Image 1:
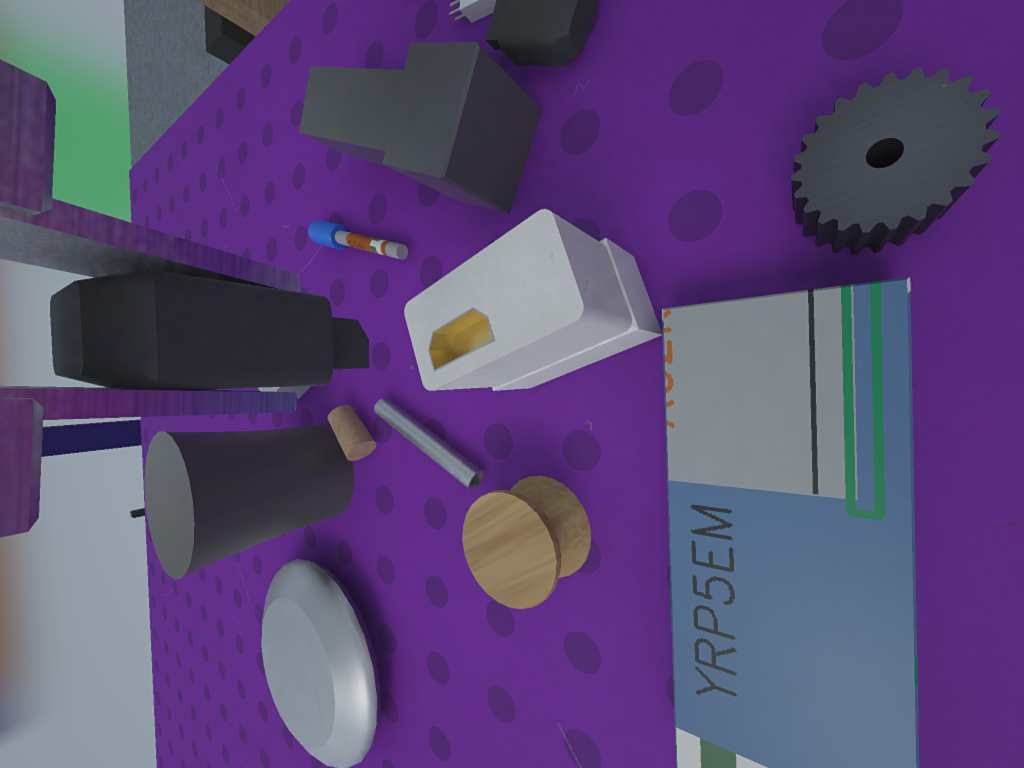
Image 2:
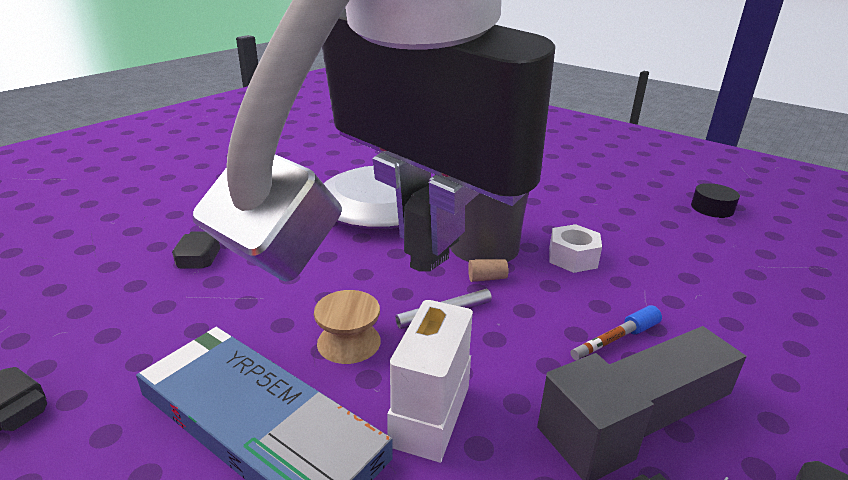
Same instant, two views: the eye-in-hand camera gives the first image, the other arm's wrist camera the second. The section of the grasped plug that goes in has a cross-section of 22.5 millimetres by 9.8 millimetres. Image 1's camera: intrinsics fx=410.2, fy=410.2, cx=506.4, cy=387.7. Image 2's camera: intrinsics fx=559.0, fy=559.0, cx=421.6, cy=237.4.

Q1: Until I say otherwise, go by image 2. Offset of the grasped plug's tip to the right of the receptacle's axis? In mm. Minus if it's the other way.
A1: -1.3
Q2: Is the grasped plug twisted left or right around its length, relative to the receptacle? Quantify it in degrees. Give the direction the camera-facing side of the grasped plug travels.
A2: Left, 20 degrees
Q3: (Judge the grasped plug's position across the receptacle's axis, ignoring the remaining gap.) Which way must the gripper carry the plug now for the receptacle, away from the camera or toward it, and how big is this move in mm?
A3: Toward the camera, 4.1 mm.
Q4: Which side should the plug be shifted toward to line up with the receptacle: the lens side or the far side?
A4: the lens side
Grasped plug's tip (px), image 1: (336, 345)
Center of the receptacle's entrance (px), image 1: (457, 338)
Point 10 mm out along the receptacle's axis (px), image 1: (431, 336)
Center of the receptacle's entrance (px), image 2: (432, 321)
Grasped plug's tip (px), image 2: (431, 261)
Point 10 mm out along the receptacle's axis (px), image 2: (433, 306)
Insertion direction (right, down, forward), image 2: [-0.02, 0.86, 0.51]
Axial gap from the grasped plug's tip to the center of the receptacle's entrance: 34.9 mm
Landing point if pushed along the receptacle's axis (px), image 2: (430, 316)
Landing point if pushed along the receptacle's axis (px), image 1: (450, 351)
